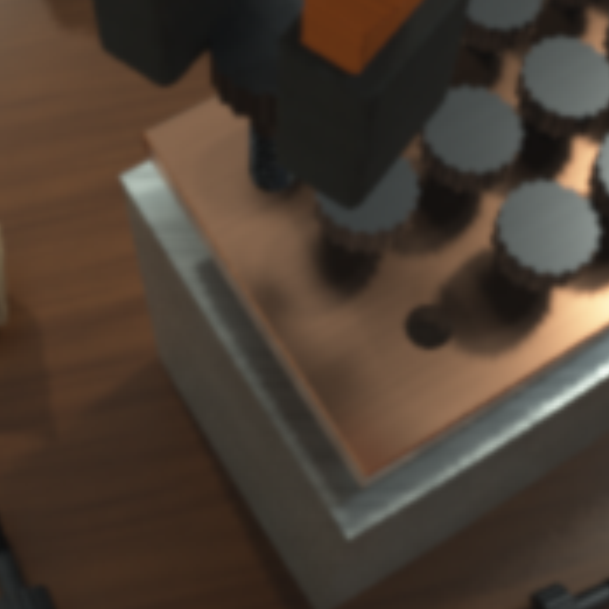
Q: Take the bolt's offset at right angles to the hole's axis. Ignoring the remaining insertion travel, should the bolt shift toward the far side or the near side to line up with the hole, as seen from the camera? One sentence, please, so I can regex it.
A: It should shift toward the near side.

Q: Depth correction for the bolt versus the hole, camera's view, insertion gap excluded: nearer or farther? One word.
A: nearer

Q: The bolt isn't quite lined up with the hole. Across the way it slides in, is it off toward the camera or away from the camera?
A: away

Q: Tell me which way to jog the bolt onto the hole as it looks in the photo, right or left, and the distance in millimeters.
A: Right, 24.2 millimeters

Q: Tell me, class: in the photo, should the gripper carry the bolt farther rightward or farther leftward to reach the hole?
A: It should carry it farther rightward.

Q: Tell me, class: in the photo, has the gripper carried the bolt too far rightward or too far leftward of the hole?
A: It has carried it too far leftward.
